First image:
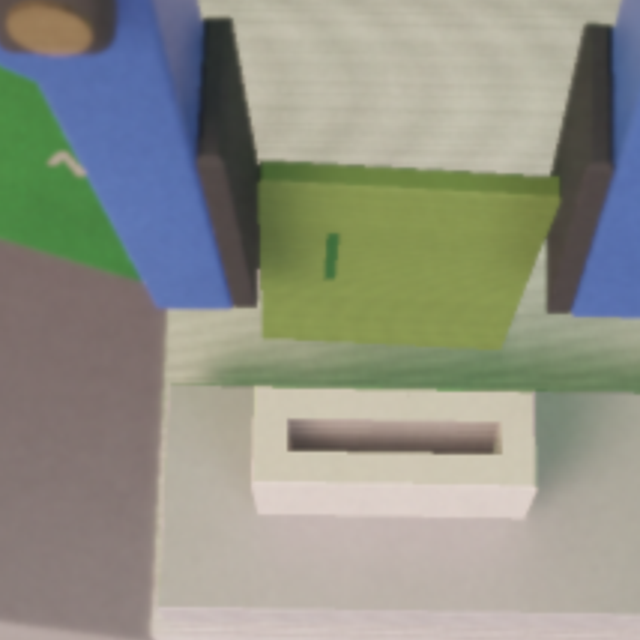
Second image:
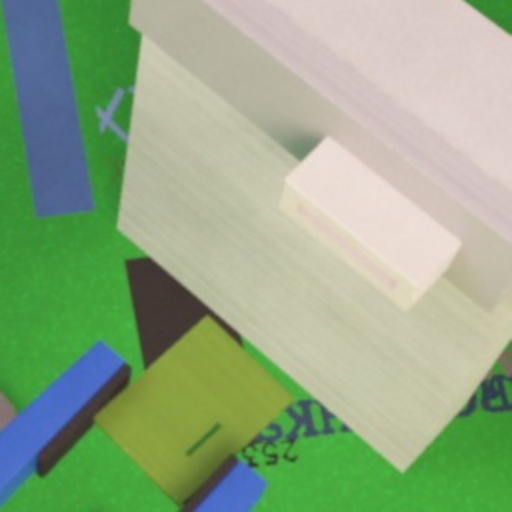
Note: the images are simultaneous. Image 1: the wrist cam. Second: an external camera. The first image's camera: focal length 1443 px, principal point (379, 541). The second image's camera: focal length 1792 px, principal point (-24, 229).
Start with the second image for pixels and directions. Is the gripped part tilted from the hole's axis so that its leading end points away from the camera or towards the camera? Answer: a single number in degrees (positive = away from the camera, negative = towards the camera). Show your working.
If it were straight, the gripped part would be seen about 70° from end-on
It's seen about 71° from end-on
Its rear end leans 71 - 70 = 1° away from the camera, so its leading end points towards the camera
So: -1
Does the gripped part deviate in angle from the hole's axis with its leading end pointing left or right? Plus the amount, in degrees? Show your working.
Leading end at (250, 357)
30 mm back along its center line: (143, 456)
If it were straight, that would be at (149, 461)
The difference has a component of 8.0 px left
At about 5.2 px/mm, that's 8.0 / 5.2 = 1.5 mm
Its rear end leans asin(1.5 / 30) = 3° that way, so its leading end points right
So: 3° right
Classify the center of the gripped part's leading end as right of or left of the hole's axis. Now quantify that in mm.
2.1 mm right
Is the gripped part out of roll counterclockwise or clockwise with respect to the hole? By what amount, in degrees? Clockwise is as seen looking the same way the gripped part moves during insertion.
1° clockwise
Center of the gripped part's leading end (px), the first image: (382, 335)
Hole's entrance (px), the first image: (394, 436)
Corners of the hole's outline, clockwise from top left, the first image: (287, 417), (501, 421), (501, 455), (286, 451)
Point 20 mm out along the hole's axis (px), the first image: (399, 378)
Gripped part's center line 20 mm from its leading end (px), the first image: (398, 246)
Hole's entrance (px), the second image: (345, 245)
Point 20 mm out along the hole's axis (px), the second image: (281, 310)
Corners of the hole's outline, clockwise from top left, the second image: (297, 201), (397, 282), (393, 290), (294, 210)
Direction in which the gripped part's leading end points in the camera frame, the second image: [0.74, -0.62, 0.26]
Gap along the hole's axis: 31.9 mm
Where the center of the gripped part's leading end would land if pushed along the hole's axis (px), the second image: (353, 252)
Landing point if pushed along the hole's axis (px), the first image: (377, 434)
